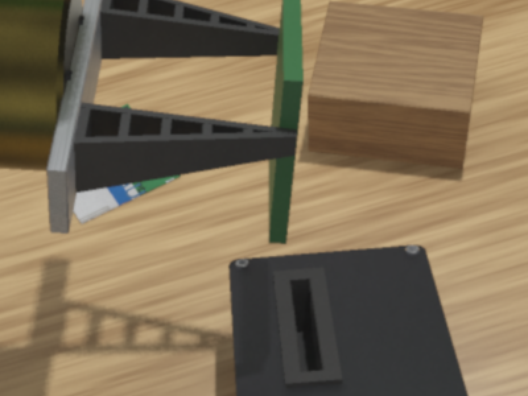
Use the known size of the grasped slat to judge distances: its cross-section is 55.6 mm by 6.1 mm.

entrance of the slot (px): [305, 322]
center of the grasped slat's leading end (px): [277, 193]
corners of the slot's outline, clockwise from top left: [290, 279], [309, 277], [322, 369], [301, 371]
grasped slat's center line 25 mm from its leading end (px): [282, 135]
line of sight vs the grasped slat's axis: 53°
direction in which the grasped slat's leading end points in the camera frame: [-0.04, 0.75, 0.66]
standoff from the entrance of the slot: 48 mm
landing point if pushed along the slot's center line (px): [284, 302]
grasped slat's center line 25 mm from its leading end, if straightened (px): [273, 131]

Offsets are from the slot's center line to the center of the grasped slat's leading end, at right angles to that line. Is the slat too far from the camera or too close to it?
Too far from the camera, by 13 mm.

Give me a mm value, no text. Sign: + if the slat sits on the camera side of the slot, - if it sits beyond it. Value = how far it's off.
-13

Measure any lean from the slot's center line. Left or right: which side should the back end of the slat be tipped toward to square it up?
Left

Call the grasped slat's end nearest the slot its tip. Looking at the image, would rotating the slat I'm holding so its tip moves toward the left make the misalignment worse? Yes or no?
Yes

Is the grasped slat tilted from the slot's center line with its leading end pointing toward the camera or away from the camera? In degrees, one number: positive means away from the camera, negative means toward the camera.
+7

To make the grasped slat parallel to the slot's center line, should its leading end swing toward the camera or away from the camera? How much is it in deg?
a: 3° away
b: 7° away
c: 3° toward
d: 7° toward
d

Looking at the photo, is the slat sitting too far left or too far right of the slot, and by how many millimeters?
Too far left, 8 mm

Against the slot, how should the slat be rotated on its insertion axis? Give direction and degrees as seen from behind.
Anticlockwise 3°

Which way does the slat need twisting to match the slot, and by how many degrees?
Counterclockwise, 3°
